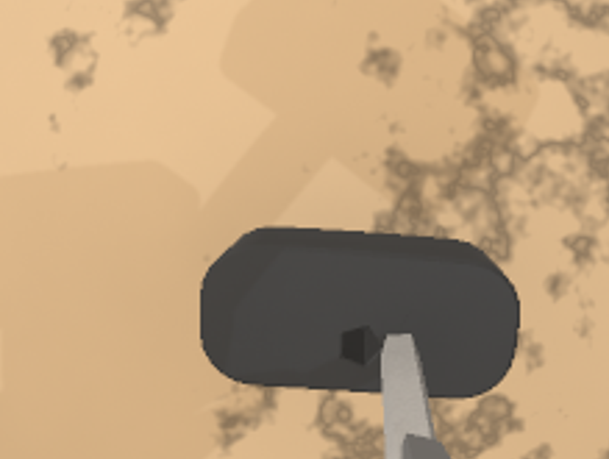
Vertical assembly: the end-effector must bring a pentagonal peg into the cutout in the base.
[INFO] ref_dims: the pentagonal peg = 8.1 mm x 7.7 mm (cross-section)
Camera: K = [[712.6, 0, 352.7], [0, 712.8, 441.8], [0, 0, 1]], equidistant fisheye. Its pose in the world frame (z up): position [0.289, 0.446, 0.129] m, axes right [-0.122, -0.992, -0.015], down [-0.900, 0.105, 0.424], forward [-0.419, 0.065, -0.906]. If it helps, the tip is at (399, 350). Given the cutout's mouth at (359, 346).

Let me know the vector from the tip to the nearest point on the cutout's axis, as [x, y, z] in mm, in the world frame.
[1.3, 8.2, 0.0]

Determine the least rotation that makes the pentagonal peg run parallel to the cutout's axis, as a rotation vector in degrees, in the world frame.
[0, 0, 0]

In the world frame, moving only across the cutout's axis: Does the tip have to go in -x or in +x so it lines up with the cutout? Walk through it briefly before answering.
Move right ≈ -8.2 mm, along [-0.05, -1.00, 0.00]
Move away from the camera ≈ -0.9 mm, along [-1.00, 0.05, 0.00]
x: -8.2 × -0.05 + -0.9 × -1.0 = 1.3 mm
=> +x

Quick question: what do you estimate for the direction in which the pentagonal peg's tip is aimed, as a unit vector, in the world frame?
[0.01, -0.01, -1.00]

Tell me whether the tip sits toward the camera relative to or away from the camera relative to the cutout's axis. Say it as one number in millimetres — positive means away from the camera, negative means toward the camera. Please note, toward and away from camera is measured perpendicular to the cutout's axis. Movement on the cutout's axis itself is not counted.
0.9

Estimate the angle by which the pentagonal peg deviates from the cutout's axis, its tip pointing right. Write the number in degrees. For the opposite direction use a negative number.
0

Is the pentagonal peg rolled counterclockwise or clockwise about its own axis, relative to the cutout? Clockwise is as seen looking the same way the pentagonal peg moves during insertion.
Clockwise

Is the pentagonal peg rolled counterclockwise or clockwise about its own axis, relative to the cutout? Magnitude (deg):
Clockwise, 10 degrees
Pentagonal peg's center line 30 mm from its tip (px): (406, 405)
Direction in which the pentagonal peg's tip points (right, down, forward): [0.02, -0.43, 0.90]
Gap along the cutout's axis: 1.4 mm
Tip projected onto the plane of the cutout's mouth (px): (399, 348)
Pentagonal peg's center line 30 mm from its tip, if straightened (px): (407, 404)
